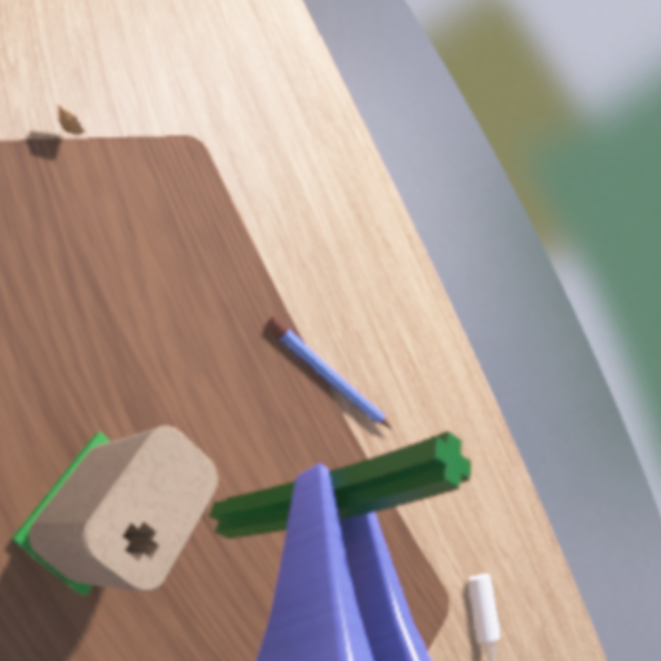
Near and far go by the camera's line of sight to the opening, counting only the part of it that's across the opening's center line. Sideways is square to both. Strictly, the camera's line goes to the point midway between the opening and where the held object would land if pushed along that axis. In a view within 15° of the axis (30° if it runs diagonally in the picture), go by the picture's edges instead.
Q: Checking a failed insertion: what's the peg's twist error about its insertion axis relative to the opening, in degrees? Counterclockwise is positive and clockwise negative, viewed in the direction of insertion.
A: 9°
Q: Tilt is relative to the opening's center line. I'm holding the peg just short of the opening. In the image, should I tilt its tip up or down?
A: Up
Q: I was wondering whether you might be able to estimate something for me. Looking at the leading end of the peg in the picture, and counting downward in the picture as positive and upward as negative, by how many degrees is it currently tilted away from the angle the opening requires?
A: +2°
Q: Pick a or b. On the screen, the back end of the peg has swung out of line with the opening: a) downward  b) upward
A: b
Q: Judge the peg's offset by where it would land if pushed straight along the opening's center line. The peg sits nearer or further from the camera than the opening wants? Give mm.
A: Further, 5 mm.
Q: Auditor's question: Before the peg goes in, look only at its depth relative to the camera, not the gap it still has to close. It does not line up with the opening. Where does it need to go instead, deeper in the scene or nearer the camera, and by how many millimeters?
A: Nearer the camera, 5 mm
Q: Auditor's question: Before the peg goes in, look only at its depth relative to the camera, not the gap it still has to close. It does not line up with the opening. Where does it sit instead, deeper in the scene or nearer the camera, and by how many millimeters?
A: Deeper in the scene, 5 mm
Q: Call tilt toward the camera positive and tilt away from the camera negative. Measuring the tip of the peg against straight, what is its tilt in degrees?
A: -3°
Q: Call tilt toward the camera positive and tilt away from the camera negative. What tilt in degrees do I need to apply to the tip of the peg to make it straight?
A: +3°
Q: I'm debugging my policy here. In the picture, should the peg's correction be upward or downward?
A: Downward
